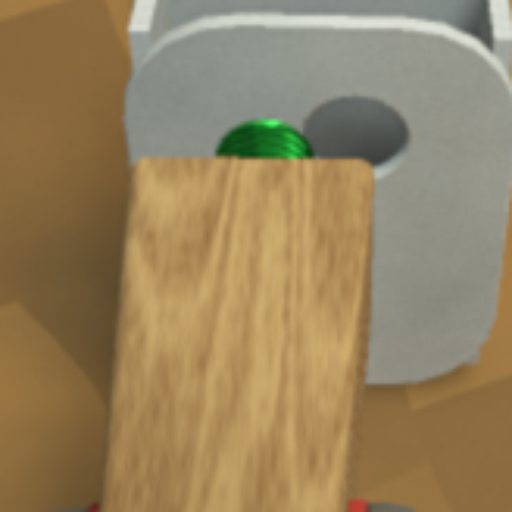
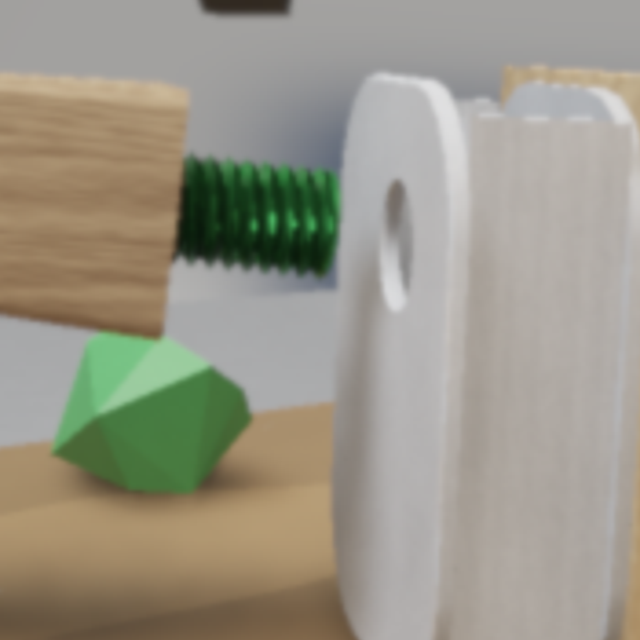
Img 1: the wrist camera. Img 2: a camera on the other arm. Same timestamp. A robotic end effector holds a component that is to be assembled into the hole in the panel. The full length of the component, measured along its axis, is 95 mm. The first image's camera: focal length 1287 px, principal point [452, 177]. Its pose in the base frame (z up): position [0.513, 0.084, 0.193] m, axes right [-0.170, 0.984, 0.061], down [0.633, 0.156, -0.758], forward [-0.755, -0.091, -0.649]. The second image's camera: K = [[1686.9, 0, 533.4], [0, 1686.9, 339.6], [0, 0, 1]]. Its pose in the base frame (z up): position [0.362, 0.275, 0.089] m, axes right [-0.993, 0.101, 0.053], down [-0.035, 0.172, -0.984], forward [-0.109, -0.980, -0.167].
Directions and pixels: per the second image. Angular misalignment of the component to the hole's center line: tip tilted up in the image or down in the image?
down
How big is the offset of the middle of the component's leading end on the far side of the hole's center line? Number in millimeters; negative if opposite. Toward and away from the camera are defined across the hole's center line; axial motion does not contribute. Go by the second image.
14
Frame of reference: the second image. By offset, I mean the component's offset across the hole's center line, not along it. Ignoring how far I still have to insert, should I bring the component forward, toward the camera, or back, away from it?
I should bring it forward.
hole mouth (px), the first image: [354, 140]
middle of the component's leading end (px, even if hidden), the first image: [265, 159]
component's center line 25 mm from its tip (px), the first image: [256, 261]
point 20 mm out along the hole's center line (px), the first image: [353, 225]
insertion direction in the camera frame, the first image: [-0.05, -0.65, 0.76]
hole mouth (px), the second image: [396, 245]
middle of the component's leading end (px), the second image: [328, 224]
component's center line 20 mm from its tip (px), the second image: [185, 209]
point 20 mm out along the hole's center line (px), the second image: [246, 242]
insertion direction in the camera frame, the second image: [0.95, 0.00, 0.32]
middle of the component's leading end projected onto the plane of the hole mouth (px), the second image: [372, 225]
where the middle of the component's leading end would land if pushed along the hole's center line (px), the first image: [267, 133]
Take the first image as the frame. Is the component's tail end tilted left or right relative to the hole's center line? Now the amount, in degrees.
0°
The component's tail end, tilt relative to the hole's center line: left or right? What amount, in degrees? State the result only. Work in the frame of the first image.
0°
